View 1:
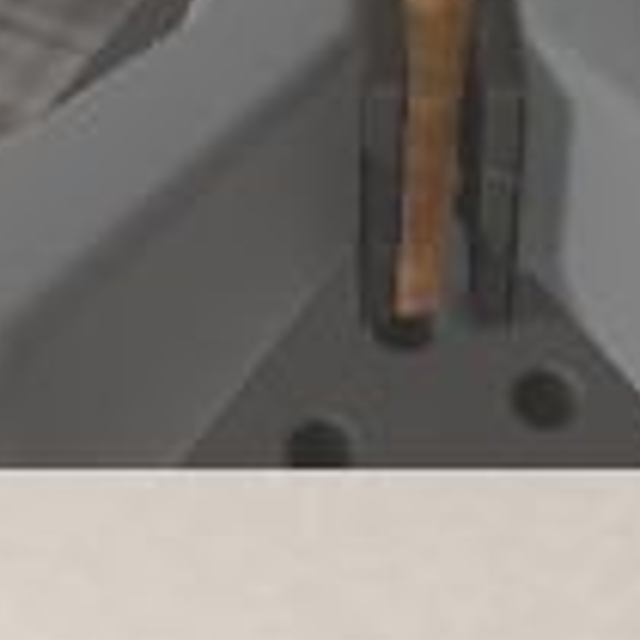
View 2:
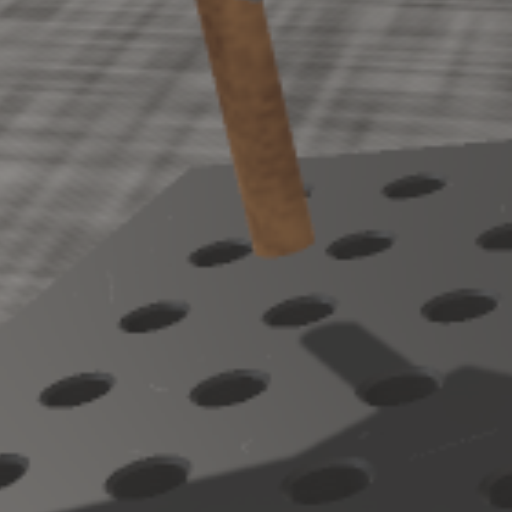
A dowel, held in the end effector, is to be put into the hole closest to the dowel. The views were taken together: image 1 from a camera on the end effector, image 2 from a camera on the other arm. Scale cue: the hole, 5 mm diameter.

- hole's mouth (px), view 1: (406,320)
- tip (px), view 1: (408,288)
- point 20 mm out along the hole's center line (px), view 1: (420,186)
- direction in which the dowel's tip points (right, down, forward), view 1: [-0.11, 0.60, 0.79]
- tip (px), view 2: (284,244)
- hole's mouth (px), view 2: (300,311)
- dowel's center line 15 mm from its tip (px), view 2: (239,45)
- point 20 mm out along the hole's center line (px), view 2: (240,50)
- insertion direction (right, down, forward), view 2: [0.25, 0.89, 0.39]
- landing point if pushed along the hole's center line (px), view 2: (299,310)
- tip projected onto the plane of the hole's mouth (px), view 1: (405,321)
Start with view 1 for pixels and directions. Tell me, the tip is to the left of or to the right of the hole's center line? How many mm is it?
left, 0.1 mm
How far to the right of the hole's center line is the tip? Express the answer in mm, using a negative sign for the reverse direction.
-0.1
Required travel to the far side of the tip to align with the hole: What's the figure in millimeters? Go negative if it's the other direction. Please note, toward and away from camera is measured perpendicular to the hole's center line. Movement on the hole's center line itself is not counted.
0.0
